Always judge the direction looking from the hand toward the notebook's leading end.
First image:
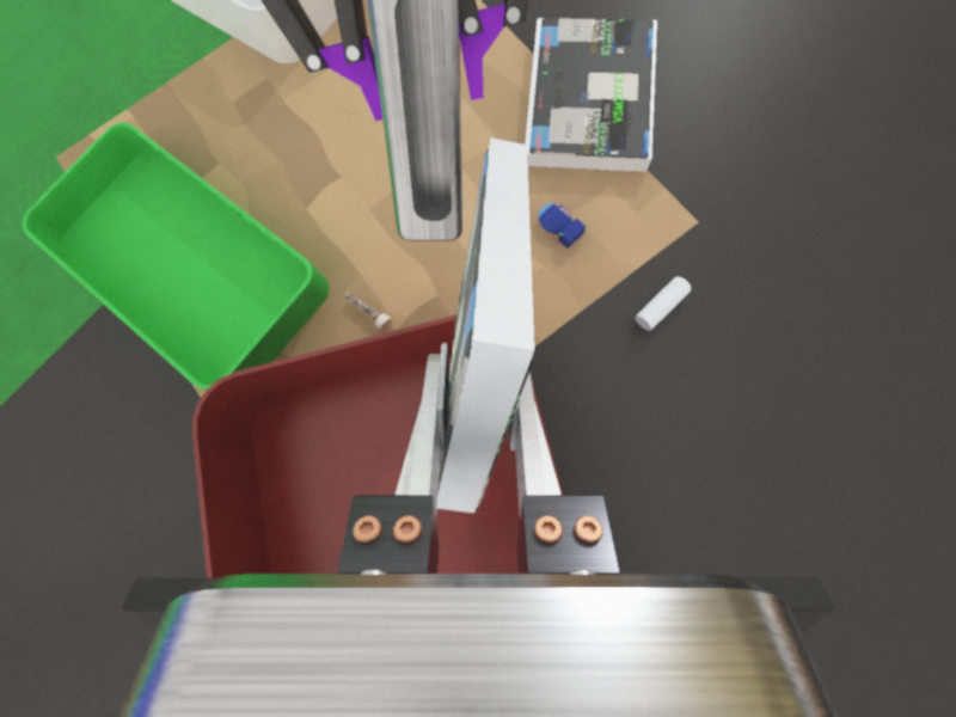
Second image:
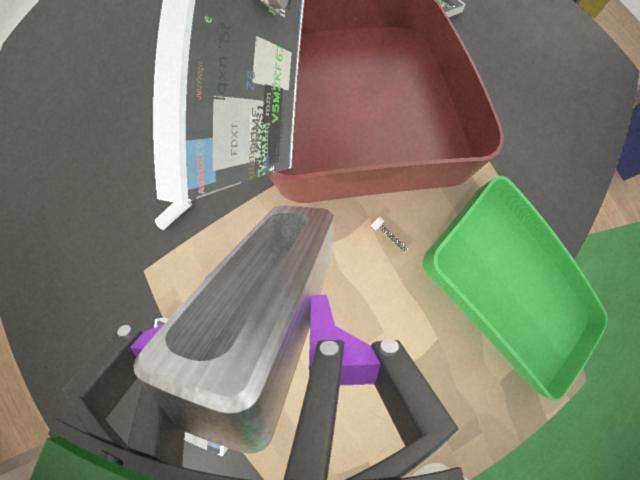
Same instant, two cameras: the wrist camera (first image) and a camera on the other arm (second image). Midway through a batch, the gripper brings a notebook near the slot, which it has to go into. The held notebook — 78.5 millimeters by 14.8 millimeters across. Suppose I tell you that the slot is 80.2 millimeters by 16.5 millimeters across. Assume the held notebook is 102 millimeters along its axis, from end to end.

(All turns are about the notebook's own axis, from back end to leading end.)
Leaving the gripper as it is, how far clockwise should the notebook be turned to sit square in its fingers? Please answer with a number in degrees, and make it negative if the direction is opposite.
-9.7
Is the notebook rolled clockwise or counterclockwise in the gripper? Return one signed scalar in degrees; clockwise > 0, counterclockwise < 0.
9.7
